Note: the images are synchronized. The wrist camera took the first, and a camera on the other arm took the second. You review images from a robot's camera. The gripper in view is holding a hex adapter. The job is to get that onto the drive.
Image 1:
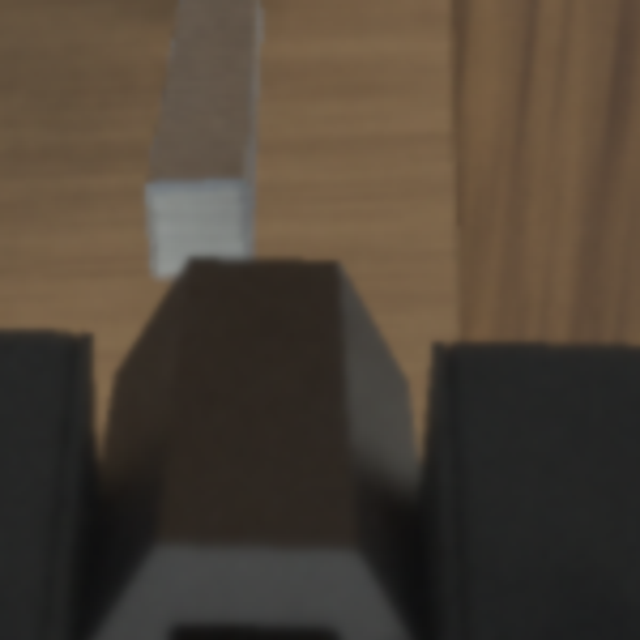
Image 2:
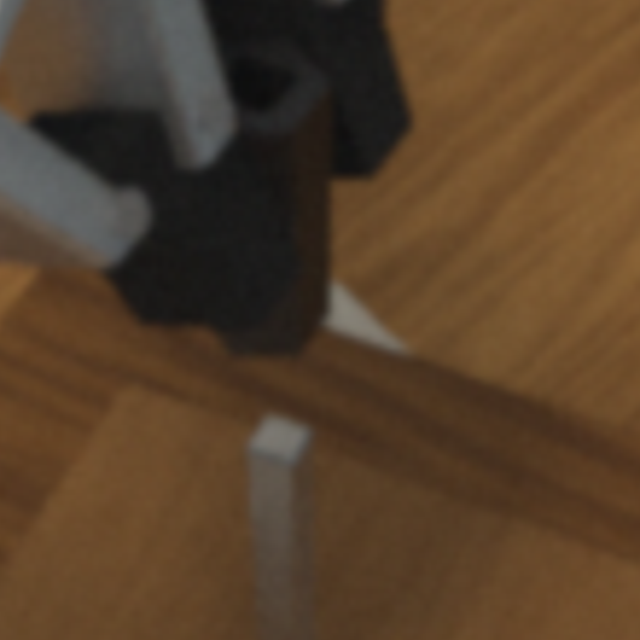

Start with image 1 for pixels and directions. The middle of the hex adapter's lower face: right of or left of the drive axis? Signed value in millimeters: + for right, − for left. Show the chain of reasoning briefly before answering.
Leading end at (261, 376), drive at (198, 232)
Gap along the axis ≈ 26.0 mm
Pushed straight on, it lands at (265, 216)
Its miss has a component of 65.3 px right
Scale that way ≈ 16.27 px/mm
Offset = 65.3 / 16.27 = 4.0 mm
So: 4.0
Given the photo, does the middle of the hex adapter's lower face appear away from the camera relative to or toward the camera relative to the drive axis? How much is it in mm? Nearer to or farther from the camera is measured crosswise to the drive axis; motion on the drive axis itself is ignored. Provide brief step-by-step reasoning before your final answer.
Image 1: leading end at (261, 376), drive at (198, 232)
Image 2: leading end at (265, 315), drive at (279, 437)
Let g be the gap along the axis, d the offset away from image 1's camera, and s the offset to the right in image 1
s ≈ 4.0 mm
In image 1 it looks 7.0 mm out along the axis: 0.32 g + 0.95 d - 0.04 s = 7.0
In image 2 it looks 13.7 mm out along the axis: 0.65 g + 0.42 d - 0.64 s = 13.7
Solving: g = 25.7 mm, d = -1.1 mm
So: toward, 1.1 mm
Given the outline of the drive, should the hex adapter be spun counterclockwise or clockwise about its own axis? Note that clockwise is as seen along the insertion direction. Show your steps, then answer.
Across its leading end, its midline runs from (123, 372) to (399, 380)
Matched to the drive, that would run from (123, 381) to (399, 371)
So it's rolled about 4° clockwise
So: counterclockwise
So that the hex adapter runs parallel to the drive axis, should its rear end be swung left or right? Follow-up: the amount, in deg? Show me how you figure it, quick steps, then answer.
Leading end at (261, 376)
20 mm back along its center line: (256, 551)
If it were straight, that would be at (256, 550)
The difference has a component of 0.0 px left
At about 22.99 px/mm, that's 0.0 / 22.99 = 0.0 mm
Its rear end leans asin(0.0 / 20) = 0° that way
So: 0°
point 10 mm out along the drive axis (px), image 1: (193, 288)
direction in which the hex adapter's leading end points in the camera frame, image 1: [0.03, -0.33, 0.94]
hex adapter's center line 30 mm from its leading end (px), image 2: (256, 107)
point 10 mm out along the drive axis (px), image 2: (277, 383)
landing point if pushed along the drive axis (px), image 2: (271, 463)
